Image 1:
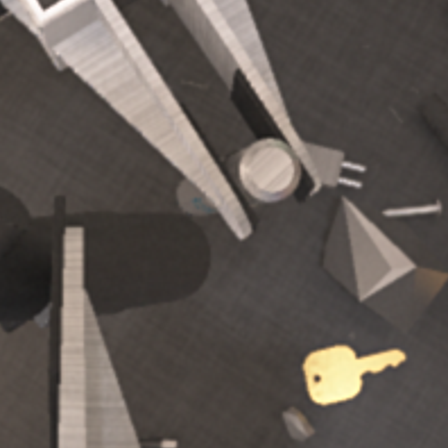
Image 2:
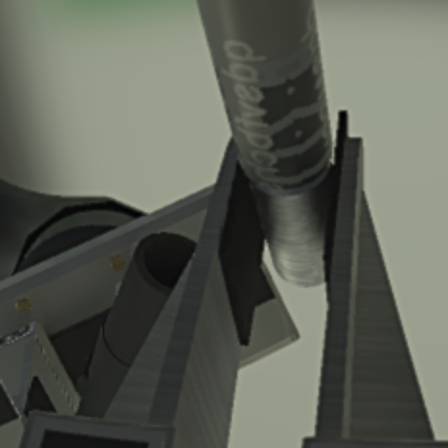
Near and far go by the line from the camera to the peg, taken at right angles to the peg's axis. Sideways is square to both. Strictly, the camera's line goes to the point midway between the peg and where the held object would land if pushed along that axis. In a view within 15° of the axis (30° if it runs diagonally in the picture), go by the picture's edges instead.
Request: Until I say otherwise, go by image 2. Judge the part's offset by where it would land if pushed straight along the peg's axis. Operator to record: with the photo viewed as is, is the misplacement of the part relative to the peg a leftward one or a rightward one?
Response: Leftward
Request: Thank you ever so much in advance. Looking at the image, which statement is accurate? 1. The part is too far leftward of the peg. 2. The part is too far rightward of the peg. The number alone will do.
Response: 1
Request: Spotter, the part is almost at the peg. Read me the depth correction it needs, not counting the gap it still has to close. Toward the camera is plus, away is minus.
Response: +13.9 mm
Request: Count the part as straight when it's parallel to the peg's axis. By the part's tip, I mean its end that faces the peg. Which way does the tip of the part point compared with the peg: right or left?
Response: Right
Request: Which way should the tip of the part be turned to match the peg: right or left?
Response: Left
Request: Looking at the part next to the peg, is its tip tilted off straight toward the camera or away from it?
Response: Its tip is tilted off away from the camera.
